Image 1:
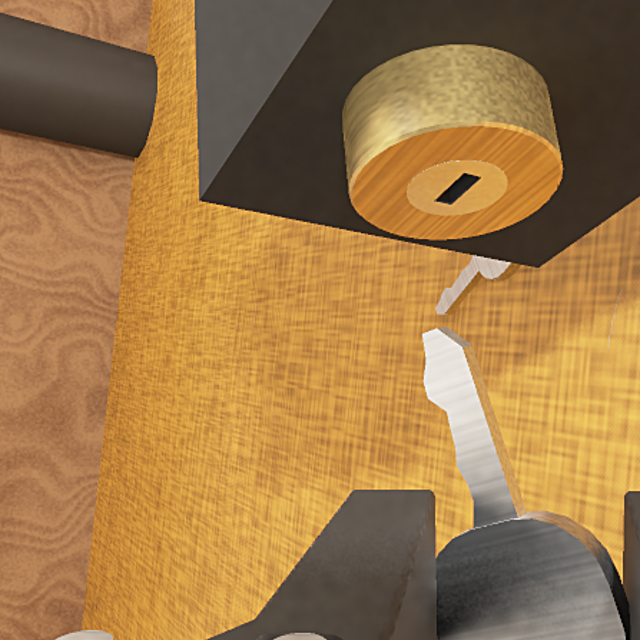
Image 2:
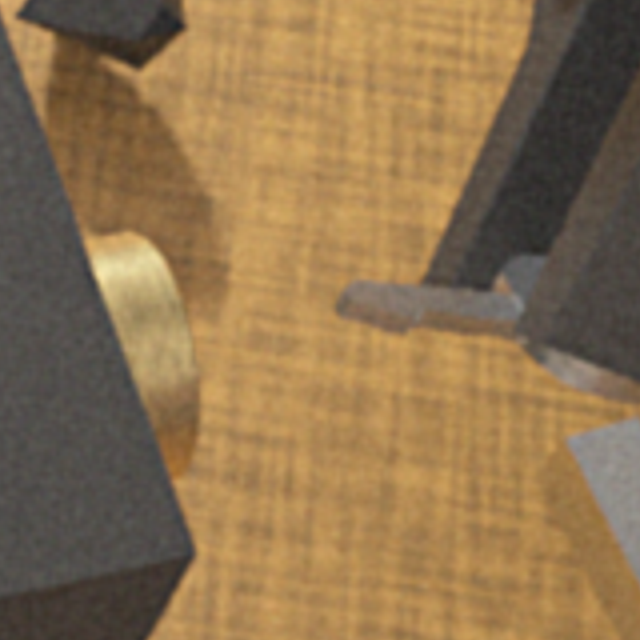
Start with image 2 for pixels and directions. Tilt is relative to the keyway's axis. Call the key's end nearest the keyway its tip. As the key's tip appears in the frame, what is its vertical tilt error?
Tip tilted up
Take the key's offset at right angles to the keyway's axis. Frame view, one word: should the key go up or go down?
down
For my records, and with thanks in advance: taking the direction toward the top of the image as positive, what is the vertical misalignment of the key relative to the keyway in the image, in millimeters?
+1.3 mm
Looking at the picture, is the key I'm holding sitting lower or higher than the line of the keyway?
higher
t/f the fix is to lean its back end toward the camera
true
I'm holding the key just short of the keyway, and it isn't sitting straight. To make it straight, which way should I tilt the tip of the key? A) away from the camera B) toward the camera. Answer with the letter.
A
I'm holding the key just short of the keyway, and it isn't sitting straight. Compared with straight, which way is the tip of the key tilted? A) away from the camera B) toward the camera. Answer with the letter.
B
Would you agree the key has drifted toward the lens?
Yes
